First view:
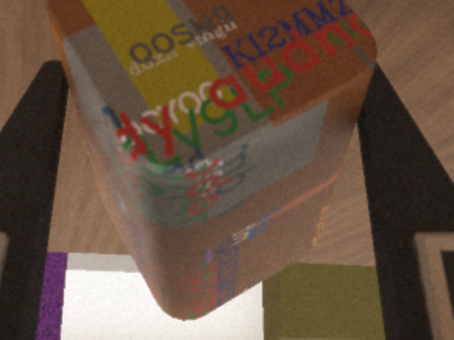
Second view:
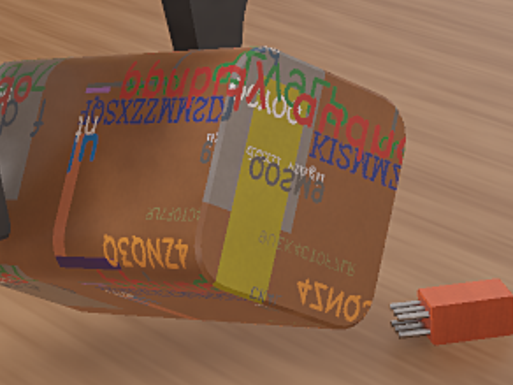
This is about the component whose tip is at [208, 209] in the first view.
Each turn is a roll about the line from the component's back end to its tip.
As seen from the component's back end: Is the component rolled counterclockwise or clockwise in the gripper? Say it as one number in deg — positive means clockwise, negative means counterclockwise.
-31
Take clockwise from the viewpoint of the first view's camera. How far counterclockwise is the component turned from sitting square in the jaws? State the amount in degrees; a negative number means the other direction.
31
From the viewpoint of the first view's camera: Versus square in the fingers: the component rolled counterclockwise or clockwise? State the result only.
Counterclockwise
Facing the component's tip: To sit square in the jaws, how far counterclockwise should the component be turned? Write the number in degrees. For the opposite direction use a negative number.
31
